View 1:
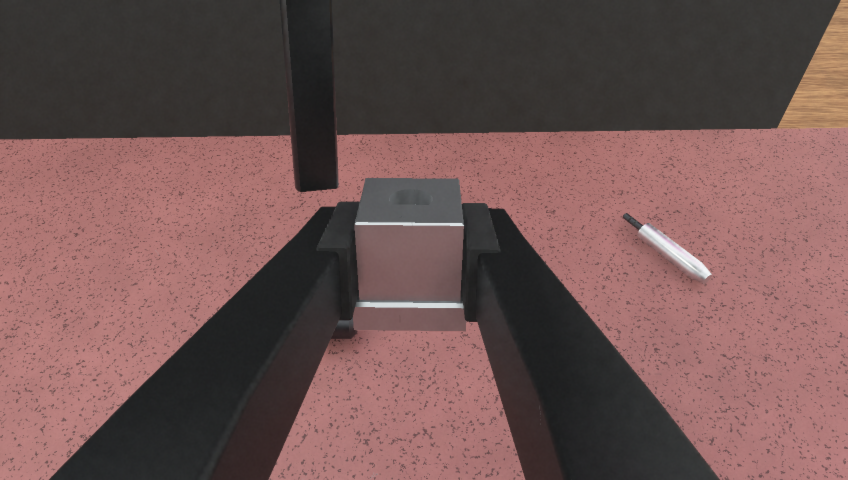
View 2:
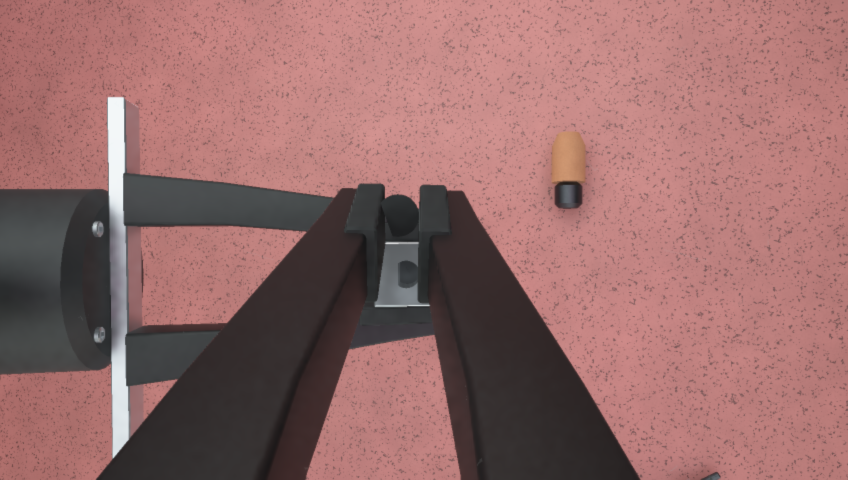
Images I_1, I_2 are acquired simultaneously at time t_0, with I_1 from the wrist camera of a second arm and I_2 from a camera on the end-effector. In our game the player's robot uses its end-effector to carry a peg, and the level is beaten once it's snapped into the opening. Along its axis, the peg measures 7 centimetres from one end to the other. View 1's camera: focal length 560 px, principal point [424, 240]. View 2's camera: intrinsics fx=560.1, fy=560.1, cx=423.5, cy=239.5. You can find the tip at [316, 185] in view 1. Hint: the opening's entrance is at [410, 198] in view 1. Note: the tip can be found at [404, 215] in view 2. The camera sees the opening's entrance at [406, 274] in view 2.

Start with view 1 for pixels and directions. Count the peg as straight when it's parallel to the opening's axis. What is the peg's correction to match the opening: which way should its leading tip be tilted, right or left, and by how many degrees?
Right, 2 degrees
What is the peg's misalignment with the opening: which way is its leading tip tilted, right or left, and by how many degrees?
Left, 2 degrees
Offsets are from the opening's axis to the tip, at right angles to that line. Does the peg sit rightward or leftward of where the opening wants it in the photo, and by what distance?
Leftward, 20.6 mm
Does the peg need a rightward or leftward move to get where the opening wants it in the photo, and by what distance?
Rightward, 20.6 mm
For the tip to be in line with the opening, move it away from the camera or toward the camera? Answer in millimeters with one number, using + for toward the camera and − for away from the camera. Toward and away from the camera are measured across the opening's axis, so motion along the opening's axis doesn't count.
2.5
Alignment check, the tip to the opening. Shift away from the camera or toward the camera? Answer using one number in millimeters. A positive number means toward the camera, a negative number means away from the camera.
2.5
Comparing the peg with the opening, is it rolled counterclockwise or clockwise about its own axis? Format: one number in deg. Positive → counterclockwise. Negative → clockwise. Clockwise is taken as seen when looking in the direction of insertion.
19
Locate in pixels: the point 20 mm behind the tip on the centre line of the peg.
[311, 95]
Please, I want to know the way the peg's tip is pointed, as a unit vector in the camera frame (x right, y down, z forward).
[-0.04, 0.86, 0.51]
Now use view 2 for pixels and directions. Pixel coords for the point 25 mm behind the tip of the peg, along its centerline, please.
[403, 215]
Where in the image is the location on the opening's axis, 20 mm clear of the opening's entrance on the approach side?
[404, 278]
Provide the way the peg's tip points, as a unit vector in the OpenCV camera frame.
[-0.01, -0.04, 1.00]
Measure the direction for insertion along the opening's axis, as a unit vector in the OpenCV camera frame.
[-0.01, -0.01, 1.00]
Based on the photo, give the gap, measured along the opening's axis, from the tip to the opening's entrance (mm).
3.2 mm
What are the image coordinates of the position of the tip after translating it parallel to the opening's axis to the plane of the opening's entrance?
[405, 216]
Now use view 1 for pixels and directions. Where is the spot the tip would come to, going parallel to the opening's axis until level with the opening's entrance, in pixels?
[318, 198]
